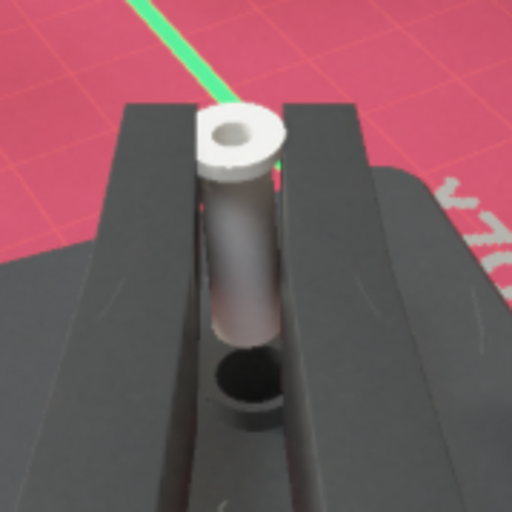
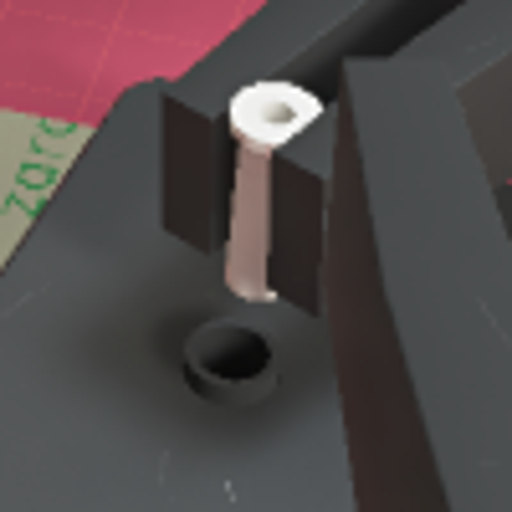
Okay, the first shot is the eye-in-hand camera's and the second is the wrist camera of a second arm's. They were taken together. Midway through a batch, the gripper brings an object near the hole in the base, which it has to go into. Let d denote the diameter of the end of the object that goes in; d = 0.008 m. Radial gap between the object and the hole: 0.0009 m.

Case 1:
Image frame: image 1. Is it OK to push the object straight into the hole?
Not yet. Shift the object 3 mm to the far side. Then push it straight in.

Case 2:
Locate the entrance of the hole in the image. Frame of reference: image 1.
(255, 373)

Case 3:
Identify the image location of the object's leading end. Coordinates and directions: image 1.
(247, 322)

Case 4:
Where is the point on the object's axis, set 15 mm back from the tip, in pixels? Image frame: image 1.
(239, 223)

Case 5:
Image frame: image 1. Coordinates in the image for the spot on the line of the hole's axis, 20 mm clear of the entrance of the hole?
(245, 249)

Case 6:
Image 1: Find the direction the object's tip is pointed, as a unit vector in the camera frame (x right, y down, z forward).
[0.06, 0.78, 0.63]

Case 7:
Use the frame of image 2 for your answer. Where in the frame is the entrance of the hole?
(232, 352)

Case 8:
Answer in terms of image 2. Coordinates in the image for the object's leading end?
(257, 277)

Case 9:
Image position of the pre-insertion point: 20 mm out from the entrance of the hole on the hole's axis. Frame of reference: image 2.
(245, 239)

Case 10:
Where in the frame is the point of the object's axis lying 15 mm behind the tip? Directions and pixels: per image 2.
(267, 190)

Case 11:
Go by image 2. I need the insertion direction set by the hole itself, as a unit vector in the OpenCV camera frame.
[-0.03, 0.75, 0.66]

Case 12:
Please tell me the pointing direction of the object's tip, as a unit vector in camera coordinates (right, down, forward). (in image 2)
[-0.03, 0.75, 0.66]

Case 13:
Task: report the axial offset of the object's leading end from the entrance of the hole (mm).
12

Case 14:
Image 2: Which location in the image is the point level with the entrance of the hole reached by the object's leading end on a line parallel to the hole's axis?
(249, 341)

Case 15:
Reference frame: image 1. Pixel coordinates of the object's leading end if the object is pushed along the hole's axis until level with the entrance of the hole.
(253, 392)

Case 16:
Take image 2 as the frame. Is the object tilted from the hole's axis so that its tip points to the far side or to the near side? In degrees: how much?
0 degrees

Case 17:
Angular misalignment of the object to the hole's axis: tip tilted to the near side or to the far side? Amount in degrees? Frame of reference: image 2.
0 degrees
